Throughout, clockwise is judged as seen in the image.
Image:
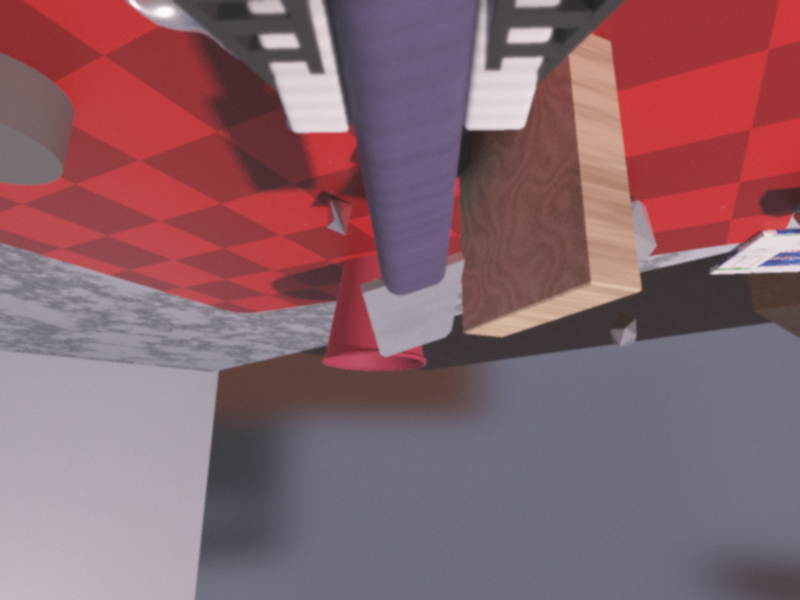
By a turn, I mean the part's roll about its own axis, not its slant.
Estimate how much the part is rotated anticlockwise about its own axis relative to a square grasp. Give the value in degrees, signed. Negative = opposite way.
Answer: 19

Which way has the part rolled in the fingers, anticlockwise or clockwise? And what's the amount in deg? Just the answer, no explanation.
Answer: Anticlockwise, 19°

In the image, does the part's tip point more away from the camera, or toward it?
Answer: Away
